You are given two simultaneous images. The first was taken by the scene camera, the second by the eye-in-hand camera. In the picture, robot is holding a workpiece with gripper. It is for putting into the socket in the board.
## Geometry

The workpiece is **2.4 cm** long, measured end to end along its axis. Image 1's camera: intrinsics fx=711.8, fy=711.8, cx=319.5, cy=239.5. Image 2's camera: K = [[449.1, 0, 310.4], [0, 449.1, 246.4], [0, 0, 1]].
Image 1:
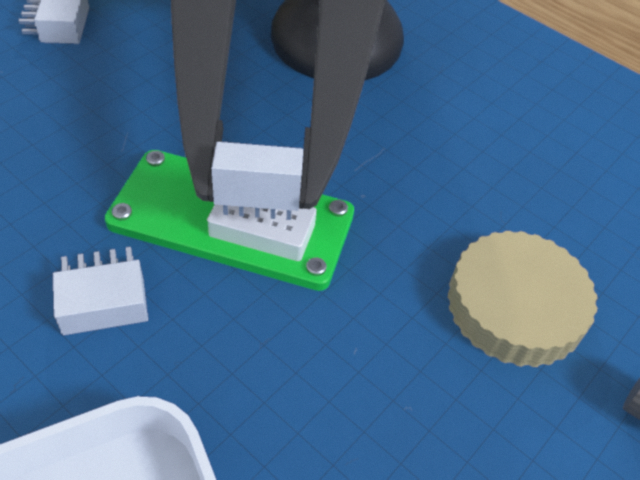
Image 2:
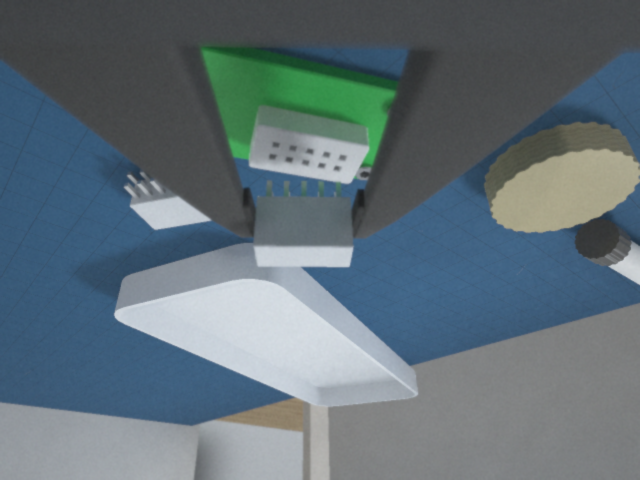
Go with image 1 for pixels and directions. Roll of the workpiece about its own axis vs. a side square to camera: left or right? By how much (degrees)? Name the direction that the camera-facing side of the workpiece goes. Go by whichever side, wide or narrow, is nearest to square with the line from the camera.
left, 5°

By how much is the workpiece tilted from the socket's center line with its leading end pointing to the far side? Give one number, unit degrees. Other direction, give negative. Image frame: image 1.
0

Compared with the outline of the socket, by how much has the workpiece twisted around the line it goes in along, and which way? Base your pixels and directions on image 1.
Anticlockwise, 14°.

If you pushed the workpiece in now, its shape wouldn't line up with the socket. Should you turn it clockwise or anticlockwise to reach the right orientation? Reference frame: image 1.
Turn it clockwise.

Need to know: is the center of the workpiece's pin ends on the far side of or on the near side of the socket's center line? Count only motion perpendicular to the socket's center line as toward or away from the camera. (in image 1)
near side

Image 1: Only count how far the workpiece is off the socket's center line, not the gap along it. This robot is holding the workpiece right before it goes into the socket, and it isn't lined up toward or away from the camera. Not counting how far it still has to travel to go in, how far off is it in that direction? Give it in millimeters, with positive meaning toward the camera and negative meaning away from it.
+4.8 mm

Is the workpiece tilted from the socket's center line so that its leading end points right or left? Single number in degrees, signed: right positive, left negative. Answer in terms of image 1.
0
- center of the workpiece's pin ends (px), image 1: (258, 209)
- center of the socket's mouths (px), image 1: (262, 213)
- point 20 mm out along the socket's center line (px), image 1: (263, 173)
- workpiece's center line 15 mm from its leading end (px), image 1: (258, 178)
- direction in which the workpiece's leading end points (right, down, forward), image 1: [-0.07, 0.62, 0.78]
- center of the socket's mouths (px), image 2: (307, 157)
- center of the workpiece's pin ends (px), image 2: (303, 188)
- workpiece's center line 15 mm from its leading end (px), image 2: (303, 229)
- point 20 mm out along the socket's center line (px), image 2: (307, 211)
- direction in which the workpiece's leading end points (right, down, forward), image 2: [0.00, -0.86, 0.51]
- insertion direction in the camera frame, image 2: [0.00, -0.86, 0.51]
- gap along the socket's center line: 7.7 mm
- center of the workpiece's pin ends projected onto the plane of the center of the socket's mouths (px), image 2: (304, 168)
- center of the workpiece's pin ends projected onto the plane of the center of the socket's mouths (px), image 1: (258, 224)

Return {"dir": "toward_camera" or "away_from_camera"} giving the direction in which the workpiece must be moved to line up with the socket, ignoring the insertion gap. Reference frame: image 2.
{"dir": "toward_camera"}
